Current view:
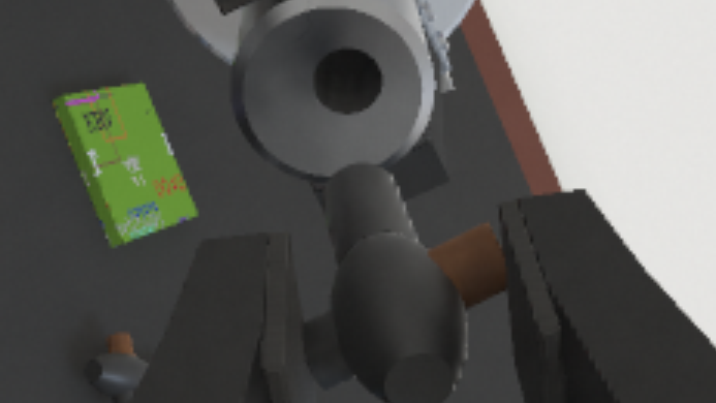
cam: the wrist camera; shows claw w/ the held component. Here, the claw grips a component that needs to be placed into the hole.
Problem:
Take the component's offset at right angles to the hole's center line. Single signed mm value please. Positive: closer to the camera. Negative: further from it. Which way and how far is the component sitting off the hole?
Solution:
-6
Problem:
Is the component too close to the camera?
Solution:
No.
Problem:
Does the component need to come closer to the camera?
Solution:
Yes.
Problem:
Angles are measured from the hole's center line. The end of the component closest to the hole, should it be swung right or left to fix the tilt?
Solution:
It should be swung right.
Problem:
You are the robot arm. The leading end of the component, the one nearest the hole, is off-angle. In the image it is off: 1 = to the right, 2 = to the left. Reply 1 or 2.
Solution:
2
